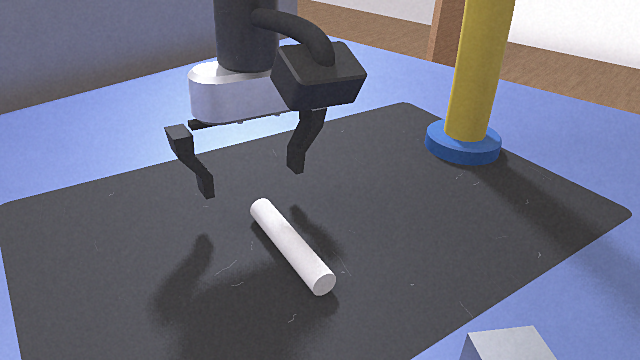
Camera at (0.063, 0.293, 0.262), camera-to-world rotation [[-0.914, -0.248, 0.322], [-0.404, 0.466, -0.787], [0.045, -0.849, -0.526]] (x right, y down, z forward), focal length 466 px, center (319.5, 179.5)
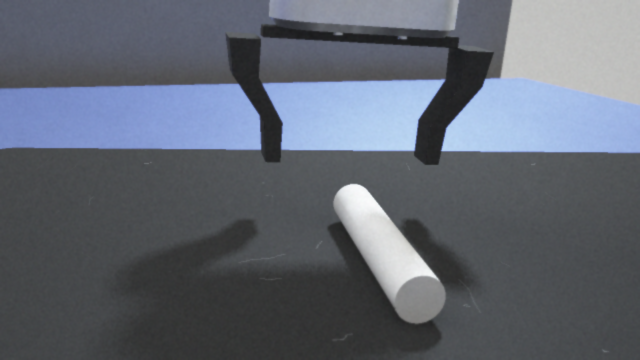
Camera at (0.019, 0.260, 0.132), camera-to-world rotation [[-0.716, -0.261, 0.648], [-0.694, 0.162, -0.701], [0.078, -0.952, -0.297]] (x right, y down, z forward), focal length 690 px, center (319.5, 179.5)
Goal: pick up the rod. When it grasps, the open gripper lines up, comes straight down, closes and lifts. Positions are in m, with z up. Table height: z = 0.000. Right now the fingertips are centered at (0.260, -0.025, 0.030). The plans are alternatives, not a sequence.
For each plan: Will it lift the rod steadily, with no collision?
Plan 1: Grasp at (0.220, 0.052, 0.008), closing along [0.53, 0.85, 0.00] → No.
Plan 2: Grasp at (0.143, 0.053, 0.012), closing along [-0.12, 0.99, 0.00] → No.
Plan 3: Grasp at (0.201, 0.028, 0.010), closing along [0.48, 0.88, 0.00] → Yes.
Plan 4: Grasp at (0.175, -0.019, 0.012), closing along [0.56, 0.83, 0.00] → No.
